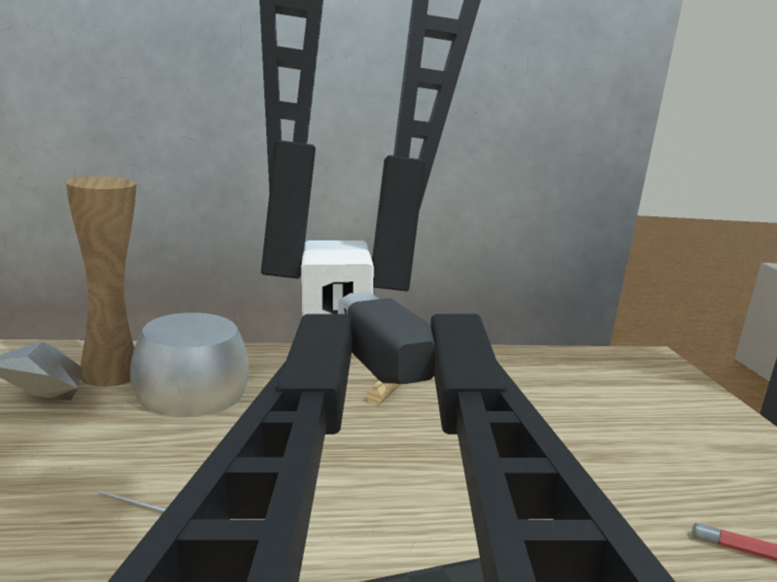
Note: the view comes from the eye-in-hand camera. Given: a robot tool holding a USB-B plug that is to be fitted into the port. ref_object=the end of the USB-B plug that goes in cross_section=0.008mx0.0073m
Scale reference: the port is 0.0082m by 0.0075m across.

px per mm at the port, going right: 4.2
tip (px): (353, 310)
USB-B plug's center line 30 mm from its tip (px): (404, 352)
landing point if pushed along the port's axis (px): (351, 295)
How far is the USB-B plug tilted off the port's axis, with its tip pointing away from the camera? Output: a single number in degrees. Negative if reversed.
0.6
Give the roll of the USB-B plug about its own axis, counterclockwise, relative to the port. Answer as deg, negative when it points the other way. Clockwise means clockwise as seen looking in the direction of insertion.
1.3
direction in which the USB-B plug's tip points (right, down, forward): [-0.36, -0.23, 0.90]
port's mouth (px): (337, 298)
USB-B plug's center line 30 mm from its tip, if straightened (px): (360, 362)
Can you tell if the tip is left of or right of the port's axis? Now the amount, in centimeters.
right, 0.3 cm
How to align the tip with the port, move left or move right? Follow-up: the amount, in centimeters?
left, 0.3 cm
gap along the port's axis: 1.2 cm
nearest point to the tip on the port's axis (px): (338, 313)
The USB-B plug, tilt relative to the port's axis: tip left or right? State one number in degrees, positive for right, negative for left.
-15.8
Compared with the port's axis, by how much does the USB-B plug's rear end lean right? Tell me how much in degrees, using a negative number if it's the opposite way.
15.8
